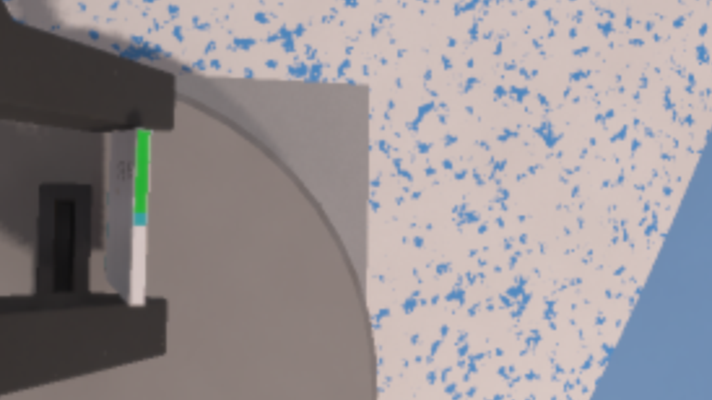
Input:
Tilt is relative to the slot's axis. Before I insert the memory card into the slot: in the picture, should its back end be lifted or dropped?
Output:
Lifted

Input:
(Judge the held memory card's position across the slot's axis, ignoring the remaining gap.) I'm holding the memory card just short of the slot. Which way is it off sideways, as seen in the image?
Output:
Right.

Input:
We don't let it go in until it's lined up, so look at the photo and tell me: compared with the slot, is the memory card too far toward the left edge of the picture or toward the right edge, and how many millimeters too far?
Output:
Toward the right edge, 8.1 mm

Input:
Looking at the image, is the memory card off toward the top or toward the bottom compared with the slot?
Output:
It's off toward the top of the image.

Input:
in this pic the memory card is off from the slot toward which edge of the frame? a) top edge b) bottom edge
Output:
a

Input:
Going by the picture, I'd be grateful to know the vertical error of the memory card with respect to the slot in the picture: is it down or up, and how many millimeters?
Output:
Up, 11.5 mm
